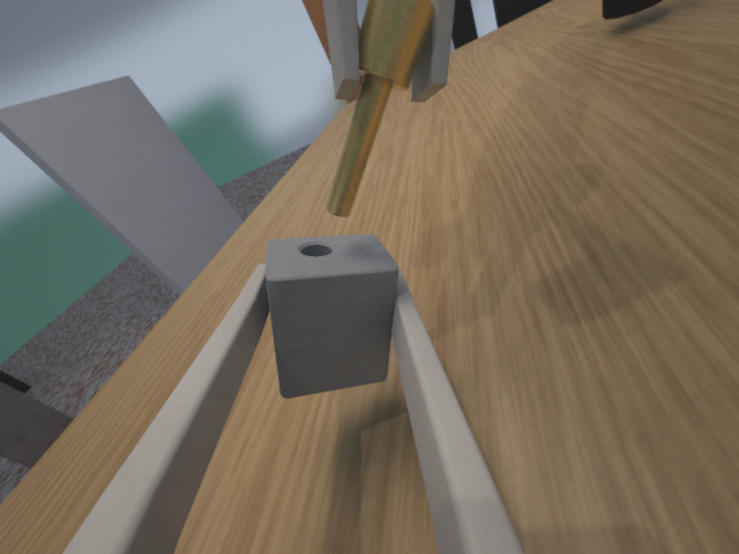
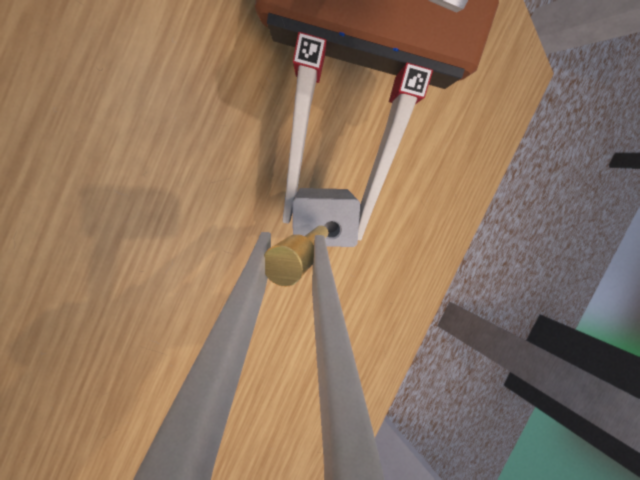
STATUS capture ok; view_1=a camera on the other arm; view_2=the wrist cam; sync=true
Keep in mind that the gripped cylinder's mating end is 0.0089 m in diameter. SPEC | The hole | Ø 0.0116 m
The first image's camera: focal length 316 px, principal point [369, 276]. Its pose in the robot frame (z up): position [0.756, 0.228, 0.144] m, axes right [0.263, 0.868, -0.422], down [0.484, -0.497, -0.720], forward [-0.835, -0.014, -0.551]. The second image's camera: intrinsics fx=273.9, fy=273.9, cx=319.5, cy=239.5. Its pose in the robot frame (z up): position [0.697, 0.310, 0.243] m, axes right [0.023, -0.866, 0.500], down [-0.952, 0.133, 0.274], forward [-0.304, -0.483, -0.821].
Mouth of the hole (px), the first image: [316, 248]
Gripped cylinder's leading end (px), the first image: [337, 212]
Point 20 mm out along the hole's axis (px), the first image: [314, 194]
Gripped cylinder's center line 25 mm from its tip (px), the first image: [360, 138]
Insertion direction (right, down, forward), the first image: [-0.05, 0.87, 0.49]
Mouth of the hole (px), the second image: [331, 229]
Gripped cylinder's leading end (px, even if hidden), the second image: [321, 232]
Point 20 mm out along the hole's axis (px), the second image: [333, 238]
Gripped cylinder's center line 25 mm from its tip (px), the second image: [309, 243]
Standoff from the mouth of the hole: 14 mm
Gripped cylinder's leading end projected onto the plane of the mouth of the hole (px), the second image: [320, 226]
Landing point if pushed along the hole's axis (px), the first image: [337, 249]
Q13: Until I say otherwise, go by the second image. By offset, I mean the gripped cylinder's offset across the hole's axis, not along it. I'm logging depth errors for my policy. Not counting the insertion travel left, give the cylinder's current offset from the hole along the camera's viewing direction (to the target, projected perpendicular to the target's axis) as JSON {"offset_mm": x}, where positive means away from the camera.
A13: {"offset_mm": -4}
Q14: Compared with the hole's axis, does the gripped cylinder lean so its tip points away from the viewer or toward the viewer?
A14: Away
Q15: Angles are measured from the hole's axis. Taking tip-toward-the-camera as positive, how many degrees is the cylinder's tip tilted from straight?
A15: -5 degrees
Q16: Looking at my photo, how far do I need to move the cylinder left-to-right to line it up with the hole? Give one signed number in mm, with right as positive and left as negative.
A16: +7 mm
